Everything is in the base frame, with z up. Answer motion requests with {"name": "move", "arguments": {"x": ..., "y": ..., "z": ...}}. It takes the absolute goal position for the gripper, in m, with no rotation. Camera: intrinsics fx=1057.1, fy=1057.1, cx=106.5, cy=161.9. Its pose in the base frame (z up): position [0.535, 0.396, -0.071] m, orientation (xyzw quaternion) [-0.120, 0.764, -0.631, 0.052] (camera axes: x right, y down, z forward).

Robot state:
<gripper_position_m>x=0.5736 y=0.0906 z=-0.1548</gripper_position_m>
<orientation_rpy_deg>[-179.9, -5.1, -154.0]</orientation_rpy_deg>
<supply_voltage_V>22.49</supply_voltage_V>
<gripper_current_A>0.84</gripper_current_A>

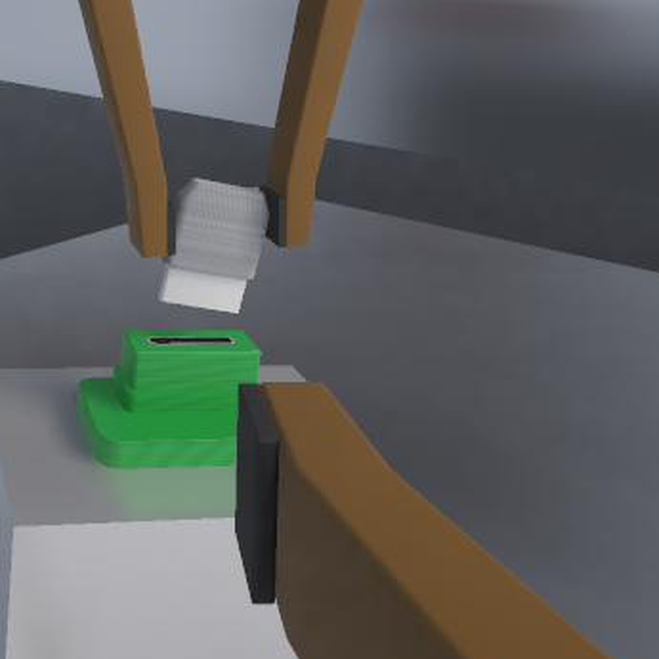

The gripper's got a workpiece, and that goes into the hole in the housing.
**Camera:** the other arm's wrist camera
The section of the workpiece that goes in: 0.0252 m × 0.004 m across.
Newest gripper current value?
0.84 A
